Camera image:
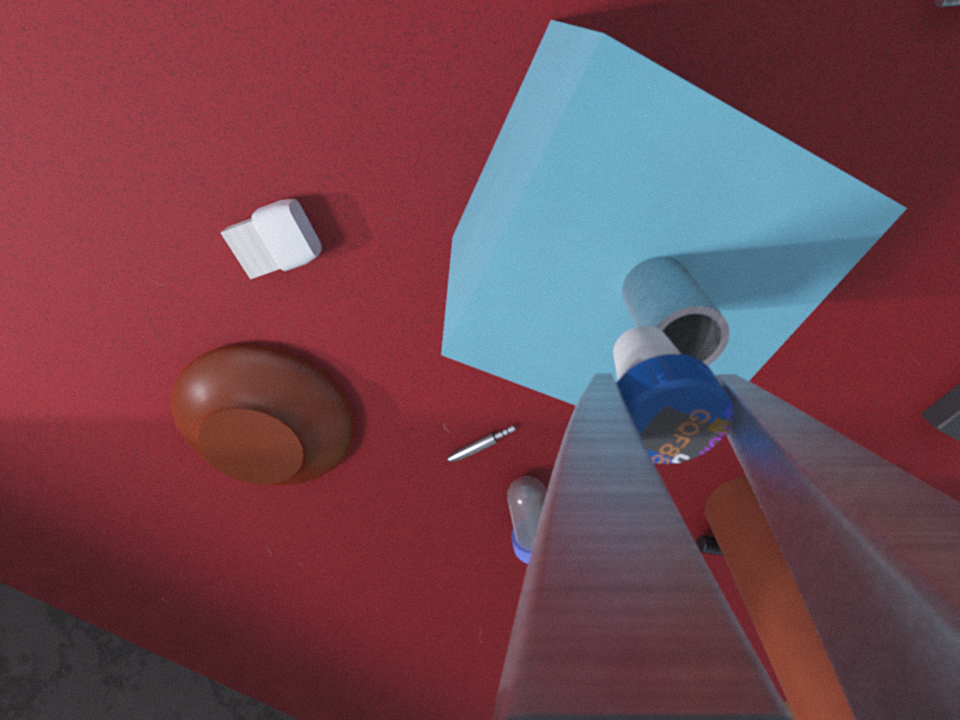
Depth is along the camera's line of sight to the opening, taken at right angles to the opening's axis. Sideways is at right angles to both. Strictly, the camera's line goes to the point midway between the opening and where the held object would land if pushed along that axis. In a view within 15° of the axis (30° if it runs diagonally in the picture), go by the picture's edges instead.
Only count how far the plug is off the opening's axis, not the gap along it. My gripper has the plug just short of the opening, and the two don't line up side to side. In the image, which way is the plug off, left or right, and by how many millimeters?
Left, 10.6 mm
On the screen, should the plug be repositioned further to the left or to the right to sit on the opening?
It should be repositioned further to the right.
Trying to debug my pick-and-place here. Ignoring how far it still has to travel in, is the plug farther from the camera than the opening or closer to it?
Closer
